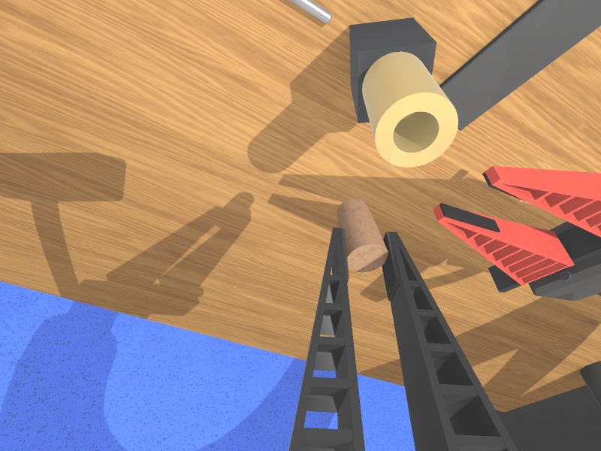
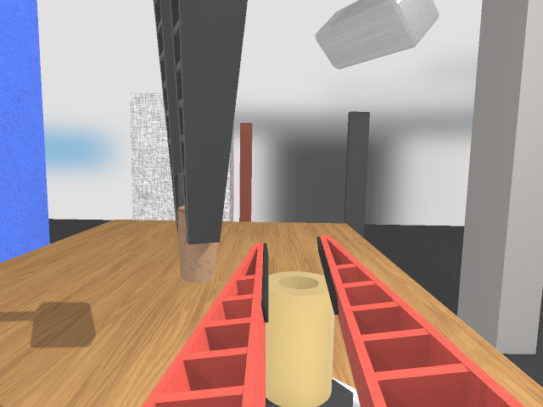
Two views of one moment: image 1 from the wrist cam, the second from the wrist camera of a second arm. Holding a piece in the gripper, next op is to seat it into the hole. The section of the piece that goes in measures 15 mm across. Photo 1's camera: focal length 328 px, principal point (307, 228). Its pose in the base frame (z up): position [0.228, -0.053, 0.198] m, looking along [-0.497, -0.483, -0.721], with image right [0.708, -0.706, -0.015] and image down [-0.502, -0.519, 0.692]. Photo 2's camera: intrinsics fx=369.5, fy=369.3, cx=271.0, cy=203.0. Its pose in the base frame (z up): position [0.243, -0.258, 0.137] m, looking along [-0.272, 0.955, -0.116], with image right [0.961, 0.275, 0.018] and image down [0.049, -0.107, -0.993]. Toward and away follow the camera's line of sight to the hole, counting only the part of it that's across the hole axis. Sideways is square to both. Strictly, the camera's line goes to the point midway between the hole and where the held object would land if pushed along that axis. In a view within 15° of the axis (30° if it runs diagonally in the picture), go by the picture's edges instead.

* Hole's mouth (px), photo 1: (415, 133)
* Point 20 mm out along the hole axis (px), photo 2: (300, 232)
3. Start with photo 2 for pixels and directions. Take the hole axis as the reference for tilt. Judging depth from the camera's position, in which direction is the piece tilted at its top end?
Toward the camera's position
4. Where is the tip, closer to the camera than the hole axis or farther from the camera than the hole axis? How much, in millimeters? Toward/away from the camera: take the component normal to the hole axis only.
Farther, 2.5 mm
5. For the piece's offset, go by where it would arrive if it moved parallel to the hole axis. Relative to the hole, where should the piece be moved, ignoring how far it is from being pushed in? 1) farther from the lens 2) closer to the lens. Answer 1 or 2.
2
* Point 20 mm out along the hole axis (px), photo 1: (430, 164)
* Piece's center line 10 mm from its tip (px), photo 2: (198, 251)
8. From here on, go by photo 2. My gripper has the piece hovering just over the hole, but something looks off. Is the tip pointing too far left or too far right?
Too far left.
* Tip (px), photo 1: (351, 210)
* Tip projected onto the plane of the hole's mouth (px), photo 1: (351, 207)
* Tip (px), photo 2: (197, 275)
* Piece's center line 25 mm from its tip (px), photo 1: (366, 254)
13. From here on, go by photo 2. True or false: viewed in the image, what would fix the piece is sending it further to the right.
True
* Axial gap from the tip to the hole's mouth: 2.1 mm
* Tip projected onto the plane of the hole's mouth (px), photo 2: (197, 280)
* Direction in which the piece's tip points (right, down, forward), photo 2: [-0.07, 0.97, 0.24]
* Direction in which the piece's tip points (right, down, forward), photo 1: [-0.11, -0.70, 0.71]
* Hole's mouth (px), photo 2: (298, 282)
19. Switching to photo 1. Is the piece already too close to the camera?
No
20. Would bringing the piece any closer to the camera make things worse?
No
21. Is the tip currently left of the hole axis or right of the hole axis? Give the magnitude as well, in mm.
Left, 30.5 mm
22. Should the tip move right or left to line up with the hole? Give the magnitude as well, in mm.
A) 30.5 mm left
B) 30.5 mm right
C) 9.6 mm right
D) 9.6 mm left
B
